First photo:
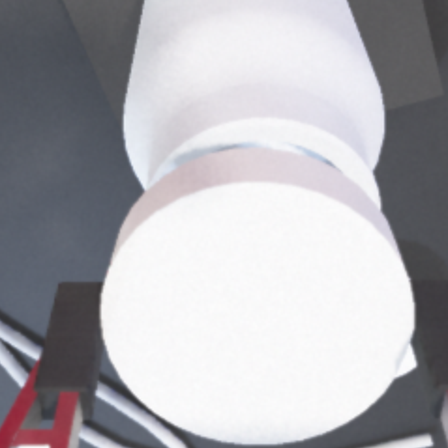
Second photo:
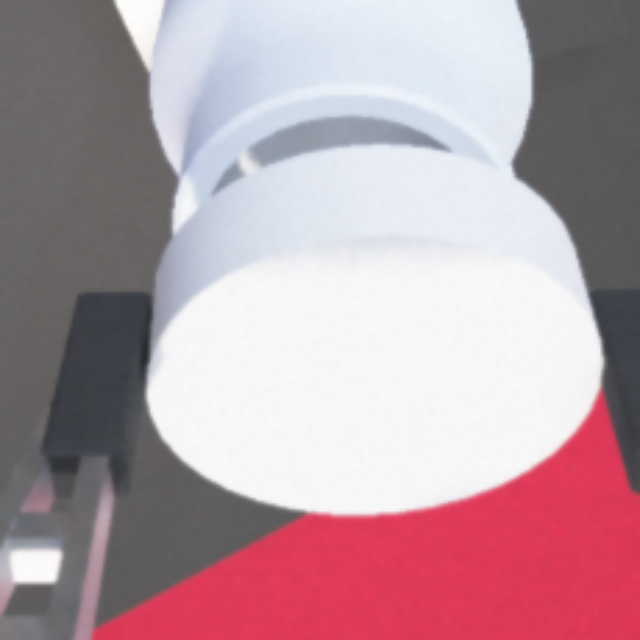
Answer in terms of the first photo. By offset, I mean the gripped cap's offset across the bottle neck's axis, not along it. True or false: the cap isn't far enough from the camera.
False

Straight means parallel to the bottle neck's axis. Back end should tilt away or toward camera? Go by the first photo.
away

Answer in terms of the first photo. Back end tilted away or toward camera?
toward

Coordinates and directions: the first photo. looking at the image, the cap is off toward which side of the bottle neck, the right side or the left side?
the left side
